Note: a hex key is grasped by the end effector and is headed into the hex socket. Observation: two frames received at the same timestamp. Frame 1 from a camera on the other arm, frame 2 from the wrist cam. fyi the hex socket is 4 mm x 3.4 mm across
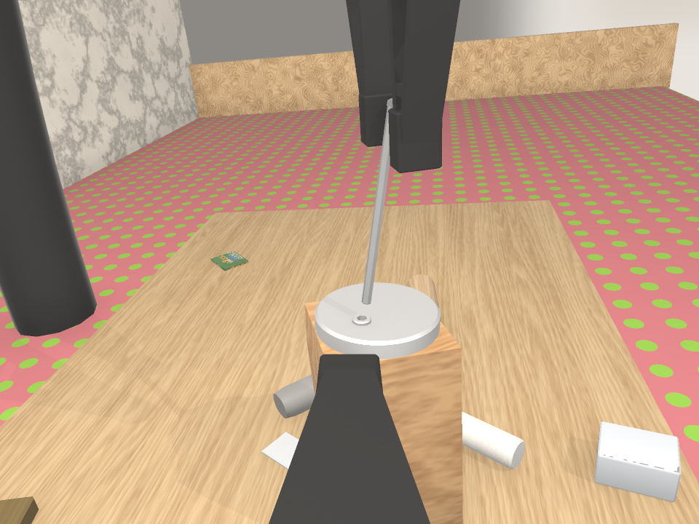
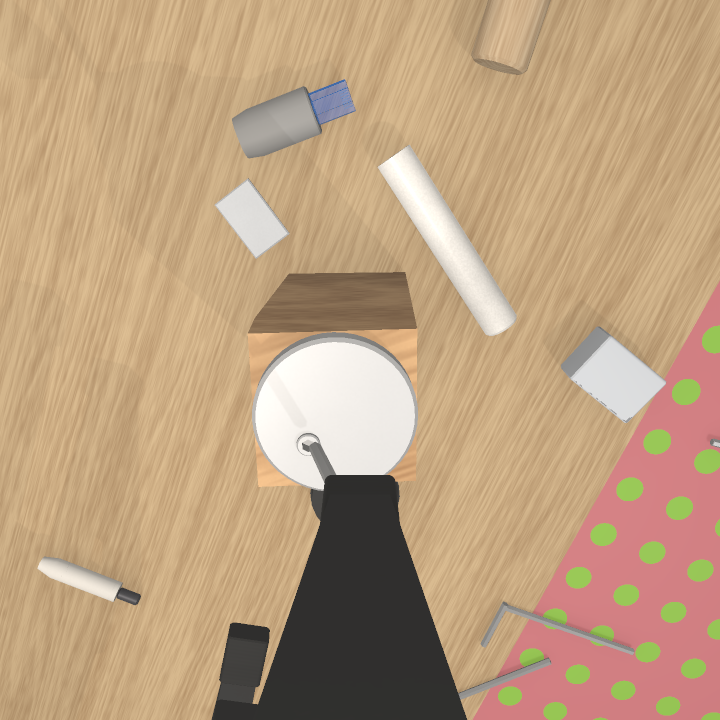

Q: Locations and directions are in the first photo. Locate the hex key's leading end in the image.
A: (366, 303)
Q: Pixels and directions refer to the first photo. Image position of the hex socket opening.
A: (361, 318)
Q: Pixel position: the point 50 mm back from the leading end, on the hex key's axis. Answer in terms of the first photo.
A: (384, 164)
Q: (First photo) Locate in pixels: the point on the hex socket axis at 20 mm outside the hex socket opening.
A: (361, 267)
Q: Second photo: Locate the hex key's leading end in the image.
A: (315, 447)
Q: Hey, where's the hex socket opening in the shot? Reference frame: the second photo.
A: (308, 445)
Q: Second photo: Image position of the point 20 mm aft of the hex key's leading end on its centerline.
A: (326, 471)
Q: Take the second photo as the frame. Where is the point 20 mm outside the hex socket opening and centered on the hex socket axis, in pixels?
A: (306, 478)
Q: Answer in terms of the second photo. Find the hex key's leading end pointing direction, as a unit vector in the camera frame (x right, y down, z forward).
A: [-0.21, -0.17, 0.96]
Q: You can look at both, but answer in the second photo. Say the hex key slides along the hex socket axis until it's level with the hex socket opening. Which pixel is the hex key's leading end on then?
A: (315, 440)
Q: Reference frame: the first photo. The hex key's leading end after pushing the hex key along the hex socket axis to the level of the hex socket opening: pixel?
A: (366, 315)
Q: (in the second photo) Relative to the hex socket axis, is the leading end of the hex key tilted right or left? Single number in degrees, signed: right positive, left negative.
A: -9
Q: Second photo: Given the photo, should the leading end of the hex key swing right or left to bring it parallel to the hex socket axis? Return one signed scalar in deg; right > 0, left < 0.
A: 9
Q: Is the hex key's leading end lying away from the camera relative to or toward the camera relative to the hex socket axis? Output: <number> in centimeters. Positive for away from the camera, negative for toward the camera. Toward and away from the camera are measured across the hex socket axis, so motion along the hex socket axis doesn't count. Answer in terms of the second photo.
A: -0.19
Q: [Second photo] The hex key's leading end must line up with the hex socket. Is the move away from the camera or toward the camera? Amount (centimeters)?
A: Away, 0.19 cm
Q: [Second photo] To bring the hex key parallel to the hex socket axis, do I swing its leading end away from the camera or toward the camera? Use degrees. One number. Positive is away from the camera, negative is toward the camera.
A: -8
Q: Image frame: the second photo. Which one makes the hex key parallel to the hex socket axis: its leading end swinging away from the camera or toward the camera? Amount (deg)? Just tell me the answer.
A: Toward, 8°
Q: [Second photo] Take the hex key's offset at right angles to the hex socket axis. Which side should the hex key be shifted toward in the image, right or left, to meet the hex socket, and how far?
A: Left, 1.9 mm
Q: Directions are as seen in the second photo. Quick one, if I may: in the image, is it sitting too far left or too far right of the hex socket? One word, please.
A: right
